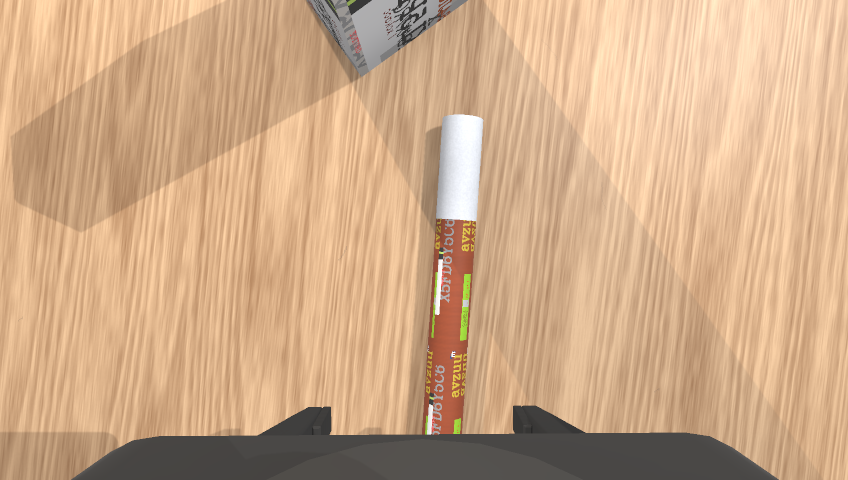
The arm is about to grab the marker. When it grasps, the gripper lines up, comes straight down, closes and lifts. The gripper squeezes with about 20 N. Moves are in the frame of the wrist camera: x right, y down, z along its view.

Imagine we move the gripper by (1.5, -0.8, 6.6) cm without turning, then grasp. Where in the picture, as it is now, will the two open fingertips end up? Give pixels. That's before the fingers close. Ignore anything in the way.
(398, 340) and (519, 339)

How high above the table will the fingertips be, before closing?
0.7 cm

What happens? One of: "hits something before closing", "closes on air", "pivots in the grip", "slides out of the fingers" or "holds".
holds

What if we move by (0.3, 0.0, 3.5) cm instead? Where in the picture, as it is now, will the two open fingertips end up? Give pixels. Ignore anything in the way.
(360, 381) and (504, 380)

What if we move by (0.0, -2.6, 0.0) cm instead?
(331, 320) and (512, 319)

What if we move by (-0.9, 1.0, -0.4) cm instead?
(293, 461) and (480, 460)
